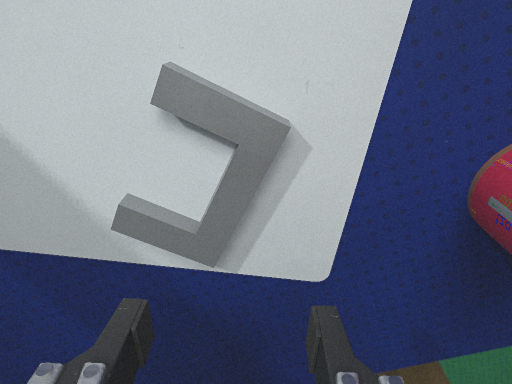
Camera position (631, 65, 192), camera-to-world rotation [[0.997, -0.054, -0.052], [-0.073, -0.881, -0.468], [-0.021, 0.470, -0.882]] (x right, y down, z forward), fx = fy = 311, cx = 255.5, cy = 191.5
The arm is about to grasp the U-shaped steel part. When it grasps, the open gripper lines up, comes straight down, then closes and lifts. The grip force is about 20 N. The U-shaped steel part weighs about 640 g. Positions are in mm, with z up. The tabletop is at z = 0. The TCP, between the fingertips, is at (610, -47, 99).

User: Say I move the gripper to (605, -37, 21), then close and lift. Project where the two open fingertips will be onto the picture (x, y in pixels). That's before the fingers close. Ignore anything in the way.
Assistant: (179, 207) and (285, 211)

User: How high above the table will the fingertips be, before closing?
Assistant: 21 mm

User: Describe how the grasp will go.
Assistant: The fingers miss it, and close on air.

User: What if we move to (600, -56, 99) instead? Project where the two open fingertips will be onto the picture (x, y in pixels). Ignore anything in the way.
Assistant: (136, 333) and (287, 338)

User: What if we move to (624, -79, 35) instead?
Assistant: (214, 271) and (316, 274)

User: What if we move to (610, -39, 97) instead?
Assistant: (149, 302) and (307, 308)

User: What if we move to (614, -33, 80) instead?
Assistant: (167, 262) and (312, 267)

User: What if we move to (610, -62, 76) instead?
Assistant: (172, 302) and (302, 307)

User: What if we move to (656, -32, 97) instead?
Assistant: (255, 285) and (421, 291)

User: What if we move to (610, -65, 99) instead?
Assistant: (160, 345) and (307, 350)
